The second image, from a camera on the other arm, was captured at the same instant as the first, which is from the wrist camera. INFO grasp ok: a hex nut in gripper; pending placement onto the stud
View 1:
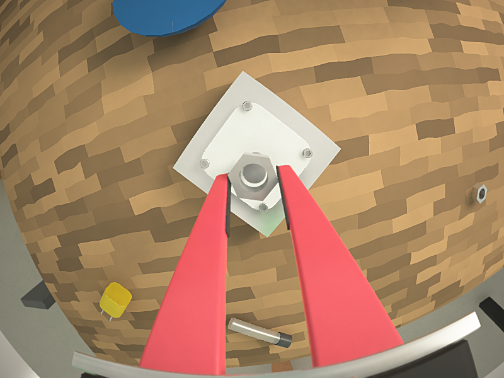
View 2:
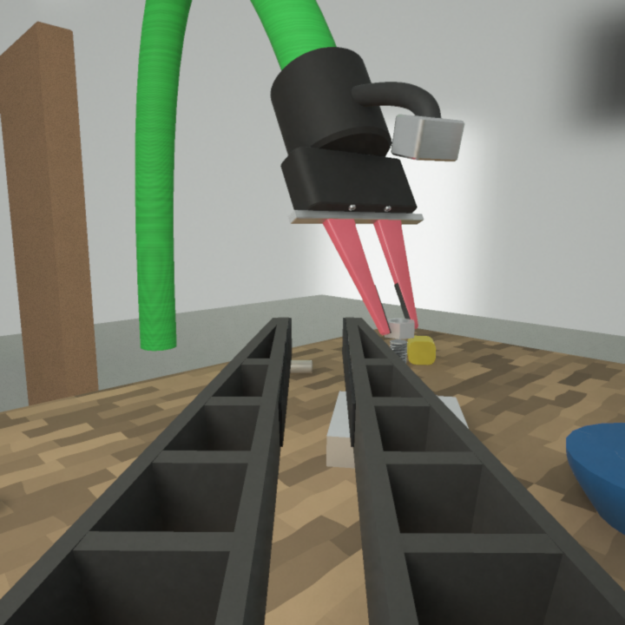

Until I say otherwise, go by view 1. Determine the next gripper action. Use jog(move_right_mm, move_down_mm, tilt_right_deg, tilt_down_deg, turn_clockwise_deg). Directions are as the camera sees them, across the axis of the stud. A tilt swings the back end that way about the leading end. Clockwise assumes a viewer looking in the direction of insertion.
jog(0.2, -0.1, 0, 0, 0)
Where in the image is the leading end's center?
(253, 173)
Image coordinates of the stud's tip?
(254, 172)
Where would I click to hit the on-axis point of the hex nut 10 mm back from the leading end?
(253, 178)
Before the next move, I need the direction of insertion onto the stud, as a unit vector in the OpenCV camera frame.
[0.03, -0.24, 0.97]
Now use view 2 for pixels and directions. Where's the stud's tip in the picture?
(398, 341)
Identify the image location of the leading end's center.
(398, 335)
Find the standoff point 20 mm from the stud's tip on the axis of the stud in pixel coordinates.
(399, 311)
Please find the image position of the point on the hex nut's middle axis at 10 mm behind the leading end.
(399, 321)
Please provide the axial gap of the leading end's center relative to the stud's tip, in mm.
4 mm
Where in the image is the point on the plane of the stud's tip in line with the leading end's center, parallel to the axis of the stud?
(398, 341)
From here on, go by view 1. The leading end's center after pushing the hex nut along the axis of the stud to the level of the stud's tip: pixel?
(254, 172)
